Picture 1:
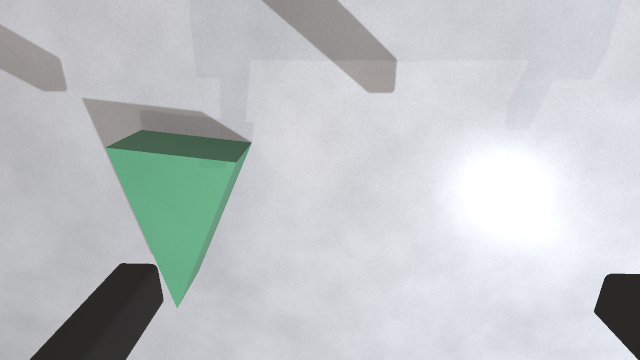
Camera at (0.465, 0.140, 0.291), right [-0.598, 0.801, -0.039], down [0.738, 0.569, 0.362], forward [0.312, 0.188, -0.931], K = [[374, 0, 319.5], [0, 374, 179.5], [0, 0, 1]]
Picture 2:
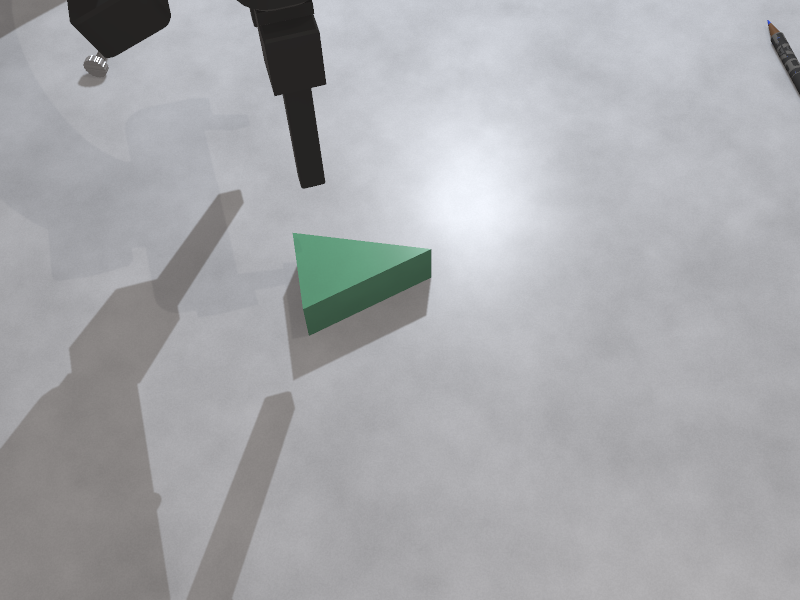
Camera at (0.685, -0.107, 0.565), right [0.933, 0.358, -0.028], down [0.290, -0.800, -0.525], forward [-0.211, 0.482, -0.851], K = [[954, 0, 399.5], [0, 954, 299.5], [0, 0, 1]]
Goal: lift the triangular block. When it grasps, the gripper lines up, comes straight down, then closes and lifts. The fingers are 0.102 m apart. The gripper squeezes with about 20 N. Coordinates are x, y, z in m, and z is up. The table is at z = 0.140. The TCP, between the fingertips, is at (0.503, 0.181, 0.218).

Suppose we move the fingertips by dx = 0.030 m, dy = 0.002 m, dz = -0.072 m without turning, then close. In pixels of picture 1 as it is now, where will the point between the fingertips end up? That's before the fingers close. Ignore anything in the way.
(317, 231)

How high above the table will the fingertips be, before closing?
0.006 m

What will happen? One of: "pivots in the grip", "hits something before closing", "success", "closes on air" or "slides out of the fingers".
hits something before closing

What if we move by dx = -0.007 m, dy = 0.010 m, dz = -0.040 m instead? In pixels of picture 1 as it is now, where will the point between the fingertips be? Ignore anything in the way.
(399, 215)

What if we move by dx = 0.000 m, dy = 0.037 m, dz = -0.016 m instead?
(466, 317)

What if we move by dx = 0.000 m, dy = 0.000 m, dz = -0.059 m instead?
(360, 191)

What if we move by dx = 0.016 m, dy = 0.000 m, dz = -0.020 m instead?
(333, 282)

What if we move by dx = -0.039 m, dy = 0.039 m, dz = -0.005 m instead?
(609, 252)

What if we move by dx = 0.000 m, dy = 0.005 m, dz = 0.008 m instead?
(398, 322)
